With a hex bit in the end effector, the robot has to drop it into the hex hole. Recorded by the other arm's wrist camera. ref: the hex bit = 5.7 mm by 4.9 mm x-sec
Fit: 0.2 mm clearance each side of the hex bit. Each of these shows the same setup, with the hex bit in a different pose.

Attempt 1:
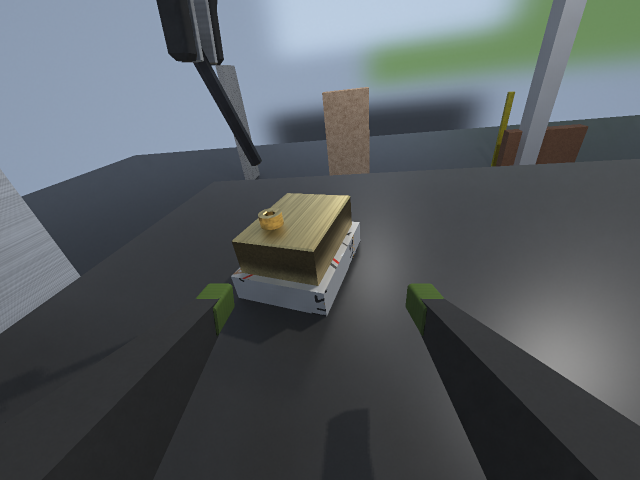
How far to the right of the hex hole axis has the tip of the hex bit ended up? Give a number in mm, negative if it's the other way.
-0.6
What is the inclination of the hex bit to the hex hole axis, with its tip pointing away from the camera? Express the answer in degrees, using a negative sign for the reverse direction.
2
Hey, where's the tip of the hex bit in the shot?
[257, 163]
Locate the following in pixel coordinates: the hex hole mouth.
[269, 213]
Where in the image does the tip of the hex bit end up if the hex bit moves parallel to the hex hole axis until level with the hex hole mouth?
[268, 212]
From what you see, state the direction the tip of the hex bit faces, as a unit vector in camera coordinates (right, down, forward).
[0.36, 0.73, 0.58]

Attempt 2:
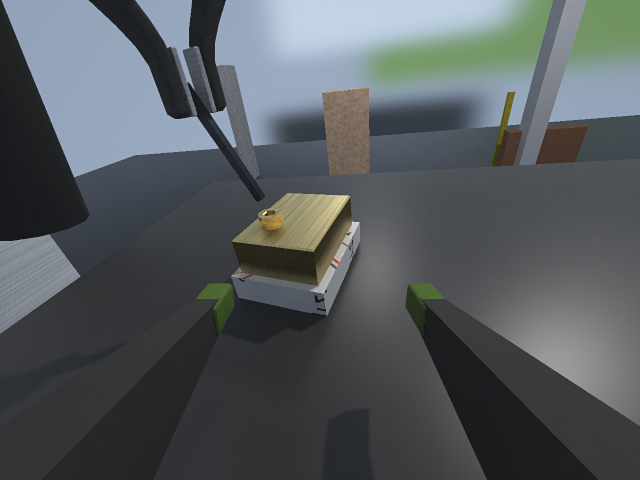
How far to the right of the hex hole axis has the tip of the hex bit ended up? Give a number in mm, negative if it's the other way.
-2.6
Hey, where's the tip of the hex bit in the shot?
[261, 198]
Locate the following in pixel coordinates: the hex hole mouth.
[269, 213]
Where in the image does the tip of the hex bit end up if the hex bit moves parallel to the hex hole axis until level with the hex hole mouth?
[265, 216]
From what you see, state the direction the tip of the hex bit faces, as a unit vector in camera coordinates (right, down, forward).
[0.46, 0.75, 0.47]

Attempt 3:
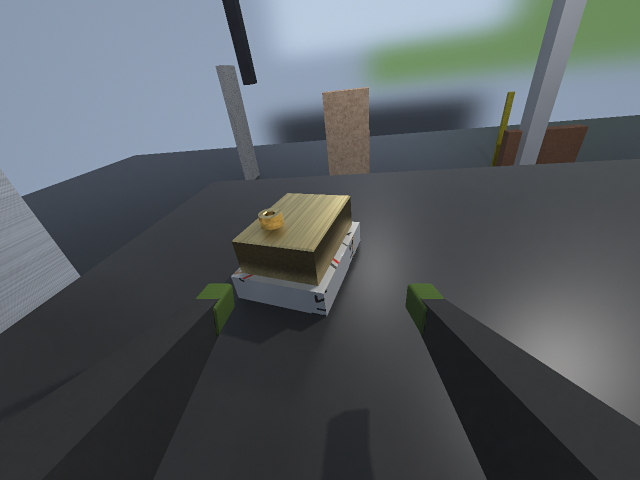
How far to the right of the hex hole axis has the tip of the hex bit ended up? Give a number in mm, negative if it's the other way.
4.1
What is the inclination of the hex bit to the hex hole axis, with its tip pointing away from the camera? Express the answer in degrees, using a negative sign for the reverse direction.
3
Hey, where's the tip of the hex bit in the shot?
[250, 84]
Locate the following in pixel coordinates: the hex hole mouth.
[269, 213]
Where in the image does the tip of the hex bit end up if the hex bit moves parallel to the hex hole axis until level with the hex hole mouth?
[278, 213]
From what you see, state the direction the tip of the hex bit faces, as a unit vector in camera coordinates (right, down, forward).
[0.12, 0.81, 0.57]

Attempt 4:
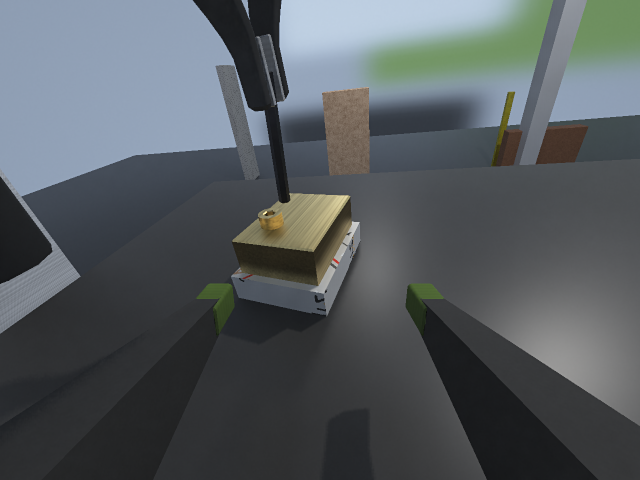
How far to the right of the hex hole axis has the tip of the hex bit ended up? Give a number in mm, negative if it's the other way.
8.8
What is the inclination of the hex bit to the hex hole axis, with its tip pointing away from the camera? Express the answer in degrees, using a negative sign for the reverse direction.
0
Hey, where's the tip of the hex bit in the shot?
[284, 201]
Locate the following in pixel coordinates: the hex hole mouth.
[269, 213]
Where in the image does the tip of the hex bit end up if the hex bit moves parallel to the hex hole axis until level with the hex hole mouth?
[287, 214]
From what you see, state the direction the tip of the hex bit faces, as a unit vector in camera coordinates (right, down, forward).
[0.07, 0.86, 0.51]

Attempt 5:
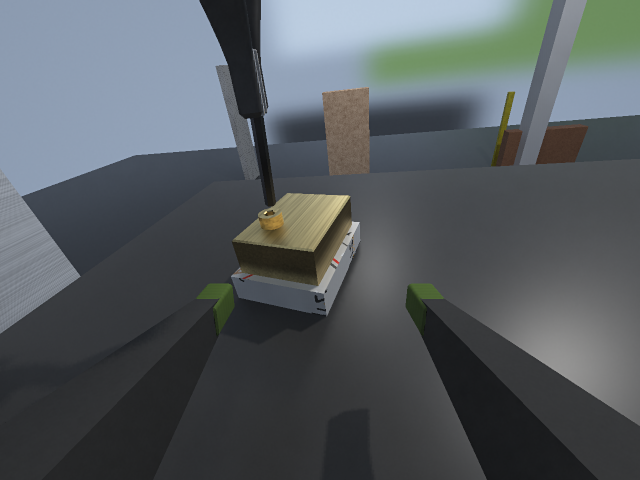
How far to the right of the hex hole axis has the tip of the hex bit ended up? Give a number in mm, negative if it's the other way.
1.6
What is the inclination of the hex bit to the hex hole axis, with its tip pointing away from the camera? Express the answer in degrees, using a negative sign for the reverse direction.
7
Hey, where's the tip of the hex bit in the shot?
[270, 204]
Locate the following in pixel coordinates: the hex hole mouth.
[269, 213]
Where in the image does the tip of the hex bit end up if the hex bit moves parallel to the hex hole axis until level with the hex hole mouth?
[272, 212]
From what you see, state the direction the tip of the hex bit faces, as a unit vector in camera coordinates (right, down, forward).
[0.03, 0.79, 0.61]

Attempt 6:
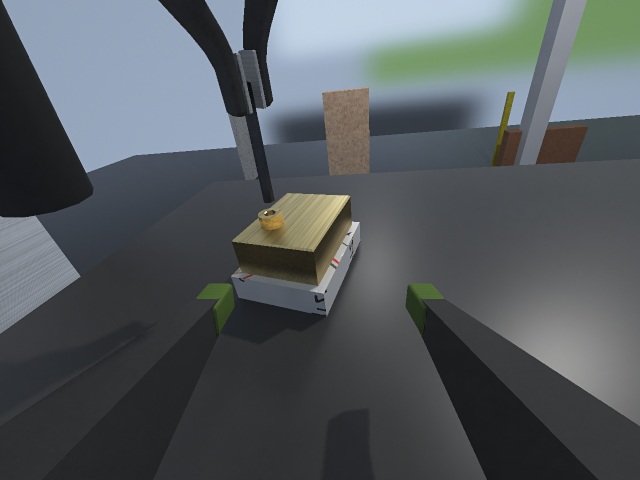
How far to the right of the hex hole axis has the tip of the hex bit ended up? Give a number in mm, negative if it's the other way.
1.1
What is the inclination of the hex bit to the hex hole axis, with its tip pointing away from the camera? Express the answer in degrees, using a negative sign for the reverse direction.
-11
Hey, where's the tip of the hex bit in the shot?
[269, 202]
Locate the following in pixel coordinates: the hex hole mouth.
[269, 213]
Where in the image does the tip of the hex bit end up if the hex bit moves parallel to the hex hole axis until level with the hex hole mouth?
[271, 211]
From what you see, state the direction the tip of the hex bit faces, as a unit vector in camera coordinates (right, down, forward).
[0.14, 0.93, 0.34]

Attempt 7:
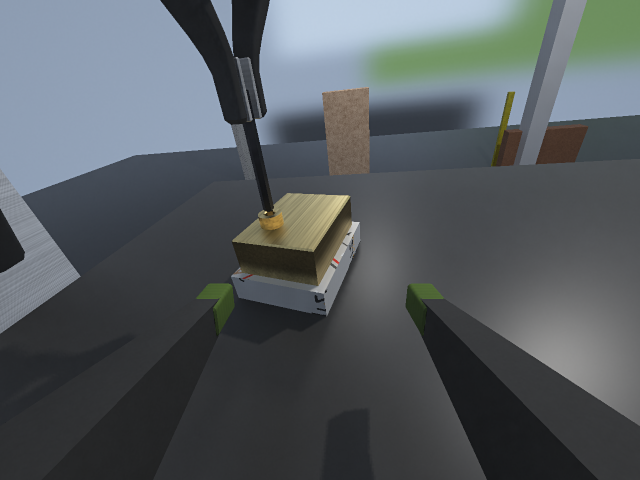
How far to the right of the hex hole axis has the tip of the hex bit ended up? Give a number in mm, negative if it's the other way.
0.0
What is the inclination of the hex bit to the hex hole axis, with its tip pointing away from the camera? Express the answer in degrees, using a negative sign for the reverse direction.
0
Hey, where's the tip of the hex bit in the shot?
[268, 209]
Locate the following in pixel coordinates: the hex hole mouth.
[269, 213]
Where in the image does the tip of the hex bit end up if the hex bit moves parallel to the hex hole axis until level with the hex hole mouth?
[269, 213]
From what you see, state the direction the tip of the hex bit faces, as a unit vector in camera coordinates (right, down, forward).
[0.11, 0.85, 0.52]

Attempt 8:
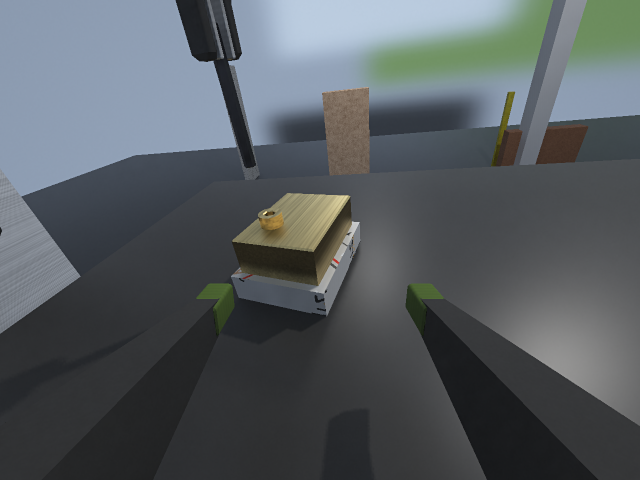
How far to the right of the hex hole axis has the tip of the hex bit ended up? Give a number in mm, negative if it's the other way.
-3.9
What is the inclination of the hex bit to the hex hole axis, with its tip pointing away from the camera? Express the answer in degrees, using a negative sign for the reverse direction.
-1
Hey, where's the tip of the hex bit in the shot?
[250, 166]
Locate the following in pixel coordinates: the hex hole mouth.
[269, 213]
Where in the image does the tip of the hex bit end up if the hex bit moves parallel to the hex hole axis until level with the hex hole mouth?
[261, 212]
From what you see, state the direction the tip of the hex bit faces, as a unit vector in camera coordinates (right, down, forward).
[0.14, 0.84, 0.52]
